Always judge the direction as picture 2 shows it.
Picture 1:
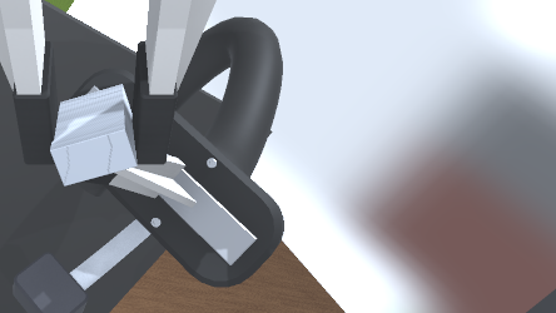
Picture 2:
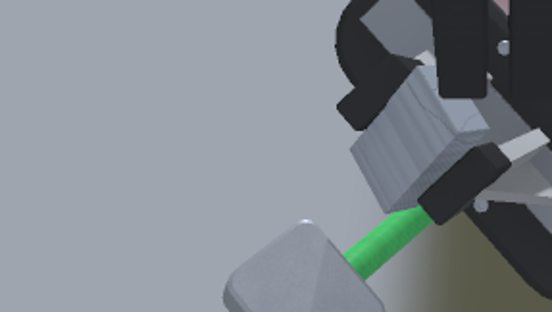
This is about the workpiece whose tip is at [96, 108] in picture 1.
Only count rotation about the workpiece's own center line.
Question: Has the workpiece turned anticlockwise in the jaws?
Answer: no
